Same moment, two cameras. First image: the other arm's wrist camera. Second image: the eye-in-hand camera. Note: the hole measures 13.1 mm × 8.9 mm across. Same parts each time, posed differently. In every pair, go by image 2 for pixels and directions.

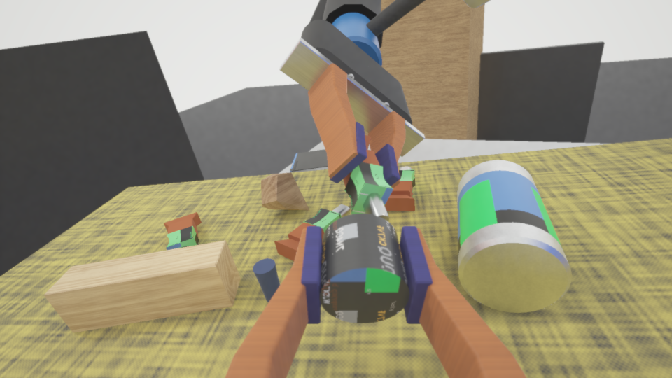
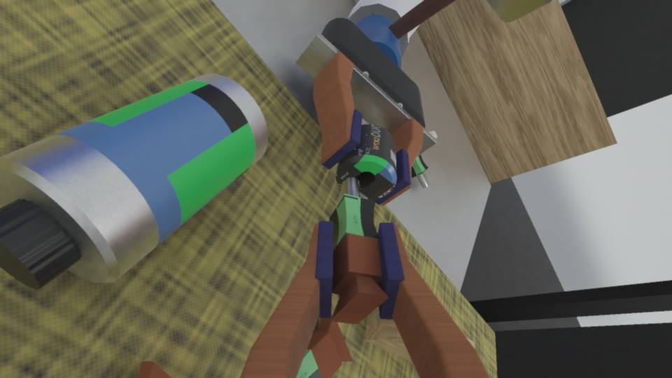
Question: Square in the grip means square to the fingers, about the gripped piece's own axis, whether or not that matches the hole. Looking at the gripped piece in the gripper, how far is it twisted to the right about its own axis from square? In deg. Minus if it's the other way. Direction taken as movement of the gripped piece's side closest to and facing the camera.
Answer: 19
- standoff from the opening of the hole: 9.9 mm

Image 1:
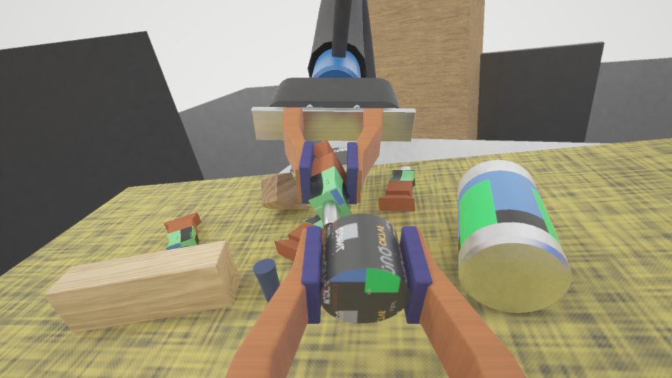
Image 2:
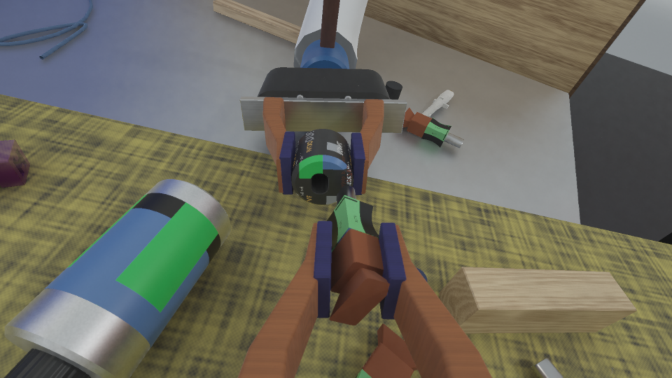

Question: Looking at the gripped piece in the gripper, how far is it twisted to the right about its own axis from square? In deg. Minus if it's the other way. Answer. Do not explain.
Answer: 26
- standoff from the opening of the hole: 6.0 mm

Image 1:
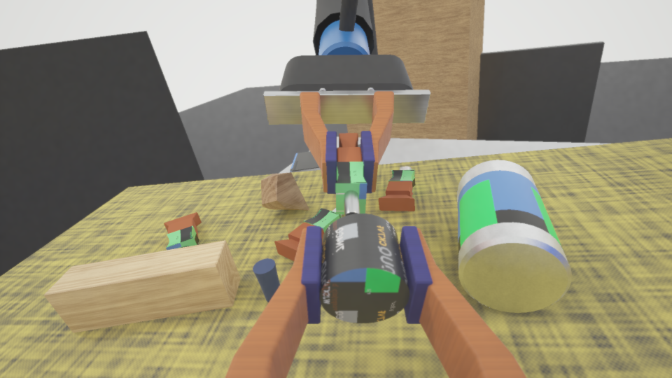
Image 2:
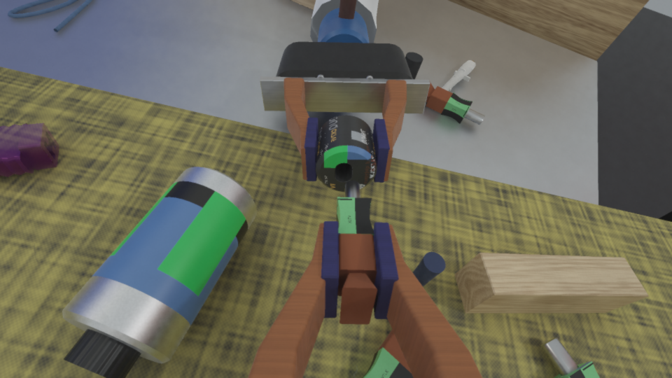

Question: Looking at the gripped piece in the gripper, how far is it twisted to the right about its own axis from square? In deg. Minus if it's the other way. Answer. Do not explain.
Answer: 0
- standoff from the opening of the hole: 11.7 mm
